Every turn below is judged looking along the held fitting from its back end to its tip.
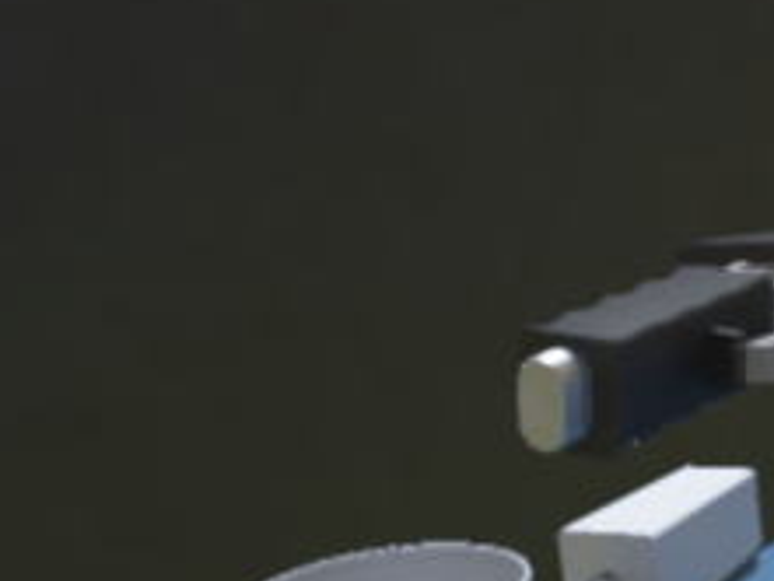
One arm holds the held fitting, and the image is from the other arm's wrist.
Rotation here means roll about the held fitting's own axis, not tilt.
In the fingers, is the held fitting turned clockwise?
no
